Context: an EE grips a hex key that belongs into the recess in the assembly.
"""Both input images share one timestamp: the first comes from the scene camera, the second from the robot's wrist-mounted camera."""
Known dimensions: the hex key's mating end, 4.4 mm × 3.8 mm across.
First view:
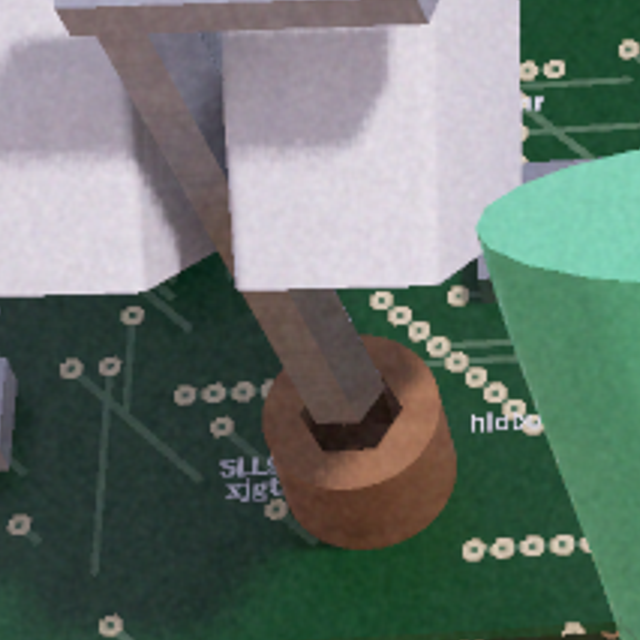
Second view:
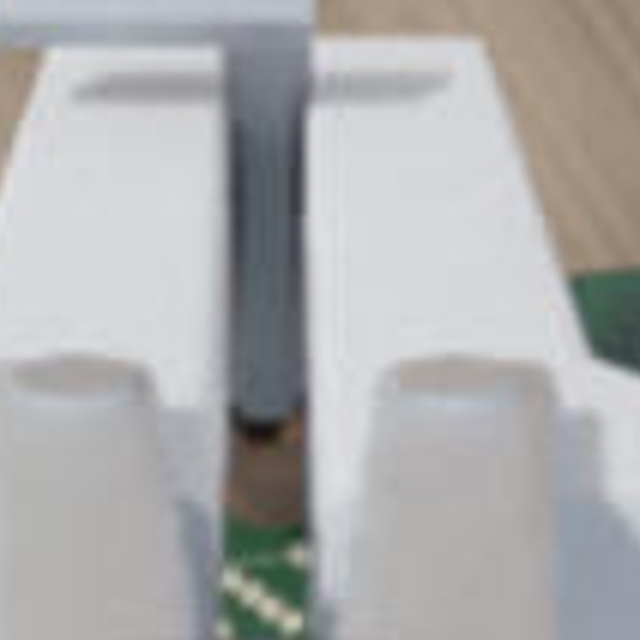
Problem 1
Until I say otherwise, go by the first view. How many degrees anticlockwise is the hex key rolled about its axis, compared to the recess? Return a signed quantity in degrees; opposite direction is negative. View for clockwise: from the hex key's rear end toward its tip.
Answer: -5.4

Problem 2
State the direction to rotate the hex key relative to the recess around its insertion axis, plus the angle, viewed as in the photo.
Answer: counterclockwise, 5.4°

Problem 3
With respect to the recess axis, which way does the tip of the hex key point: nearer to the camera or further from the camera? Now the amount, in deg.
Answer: Further, 1.1°

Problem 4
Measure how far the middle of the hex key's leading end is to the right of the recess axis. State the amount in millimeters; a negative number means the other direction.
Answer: 0

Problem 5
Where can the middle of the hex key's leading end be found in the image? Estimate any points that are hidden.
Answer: (343, 390)

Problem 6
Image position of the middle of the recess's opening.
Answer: (351, 411)

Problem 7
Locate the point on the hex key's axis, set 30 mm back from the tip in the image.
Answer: (169, 71)

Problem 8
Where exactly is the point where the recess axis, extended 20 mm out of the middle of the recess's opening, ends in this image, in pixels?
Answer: (282, 190)

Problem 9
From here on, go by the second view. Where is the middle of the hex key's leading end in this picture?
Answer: (266, 391)

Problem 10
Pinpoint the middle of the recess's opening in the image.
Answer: (269, 408)

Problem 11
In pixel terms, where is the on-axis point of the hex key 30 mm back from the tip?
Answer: (267, 86)

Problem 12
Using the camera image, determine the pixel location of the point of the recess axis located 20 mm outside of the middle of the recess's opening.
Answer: (235, 236)

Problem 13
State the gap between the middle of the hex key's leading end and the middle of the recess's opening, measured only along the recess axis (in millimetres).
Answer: 2 mm

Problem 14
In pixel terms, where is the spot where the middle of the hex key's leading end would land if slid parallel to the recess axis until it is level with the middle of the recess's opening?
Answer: (270, 408)

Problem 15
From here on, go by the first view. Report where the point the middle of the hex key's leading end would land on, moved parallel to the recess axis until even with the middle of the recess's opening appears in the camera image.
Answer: (350, 411)

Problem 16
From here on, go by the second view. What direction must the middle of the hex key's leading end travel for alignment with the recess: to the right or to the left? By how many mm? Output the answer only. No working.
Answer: 0 mm
